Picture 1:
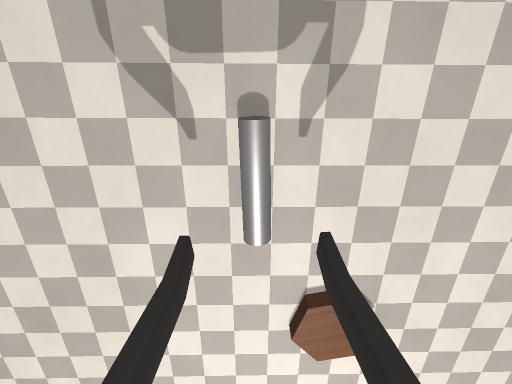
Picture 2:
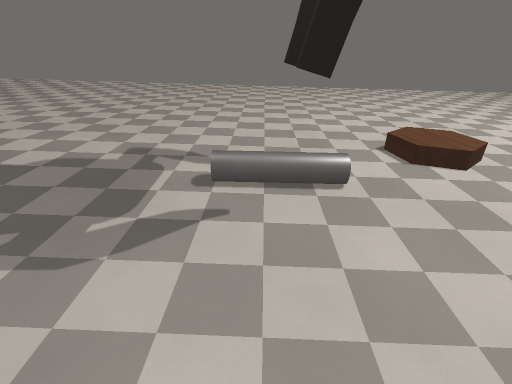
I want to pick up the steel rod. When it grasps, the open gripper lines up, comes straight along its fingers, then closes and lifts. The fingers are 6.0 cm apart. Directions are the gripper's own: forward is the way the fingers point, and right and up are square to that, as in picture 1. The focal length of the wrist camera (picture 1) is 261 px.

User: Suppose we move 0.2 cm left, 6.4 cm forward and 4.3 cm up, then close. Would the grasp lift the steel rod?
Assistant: No

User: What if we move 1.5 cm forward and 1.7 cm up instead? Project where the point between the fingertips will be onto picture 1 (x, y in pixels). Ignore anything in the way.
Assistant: [254, 197]

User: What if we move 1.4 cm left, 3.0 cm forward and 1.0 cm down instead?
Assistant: [230, 217]

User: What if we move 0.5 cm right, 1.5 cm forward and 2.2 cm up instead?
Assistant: [265, 189]

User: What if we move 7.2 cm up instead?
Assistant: [251, 90]

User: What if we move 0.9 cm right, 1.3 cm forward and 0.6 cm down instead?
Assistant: [271, 233]

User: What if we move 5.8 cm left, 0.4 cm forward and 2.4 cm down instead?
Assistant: [149, 272]

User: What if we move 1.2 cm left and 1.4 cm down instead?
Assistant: [232, 263]
